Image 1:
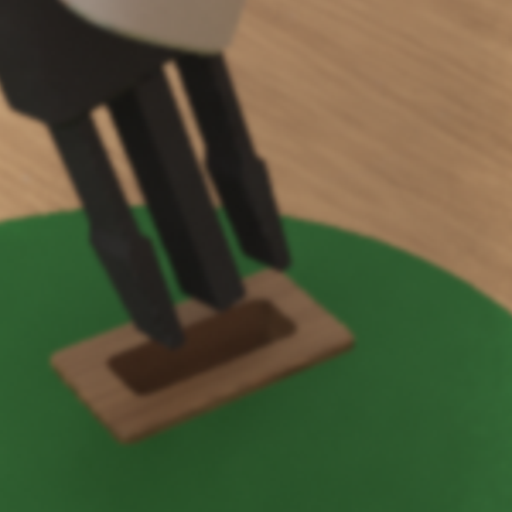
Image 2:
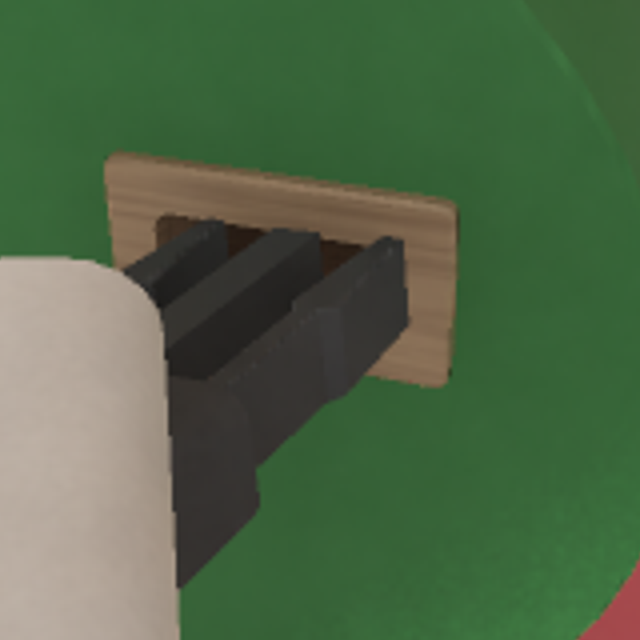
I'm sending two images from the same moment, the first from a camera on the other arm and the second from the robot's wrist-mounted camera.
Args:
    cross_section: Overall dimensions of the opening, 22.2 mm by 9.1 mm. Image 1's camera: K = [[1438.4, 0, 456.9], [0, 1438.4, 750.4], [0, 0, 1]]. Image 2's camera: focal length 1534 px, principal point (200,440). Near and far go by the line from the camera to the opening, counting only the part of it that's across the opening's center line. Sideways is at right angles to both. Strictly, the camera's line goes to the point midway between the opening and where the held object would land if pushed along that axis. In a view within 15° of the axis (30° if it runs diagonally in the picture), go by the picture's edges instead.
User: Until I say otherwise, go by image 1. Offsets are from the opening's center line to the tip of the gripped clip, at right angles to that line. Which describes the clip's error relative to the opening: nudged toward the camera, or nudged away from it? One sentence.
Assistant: It's nudged away from the camera.
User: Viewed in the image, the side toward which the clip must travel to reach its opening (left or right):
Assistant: Left
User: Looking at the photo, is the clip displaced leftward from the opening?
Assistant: No
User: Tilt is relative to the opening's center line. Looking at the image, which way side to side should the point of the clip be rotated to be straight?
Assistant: Left
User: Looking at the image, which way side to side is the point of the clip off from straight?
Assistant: Right
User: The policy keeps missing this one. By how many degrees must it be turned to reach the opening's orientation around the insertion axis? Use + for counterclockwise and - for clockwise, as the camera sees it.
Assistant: -8°
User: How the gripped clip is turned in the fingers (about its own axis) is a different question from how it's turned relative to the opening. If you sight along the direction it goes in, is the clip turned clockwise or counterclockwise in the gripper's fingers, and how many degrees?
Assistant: Counterclockwise, 16 degrees
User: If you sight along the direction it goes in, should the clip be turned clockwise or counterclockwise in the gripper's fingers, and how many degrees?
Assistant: Clockwise, 16 degrees
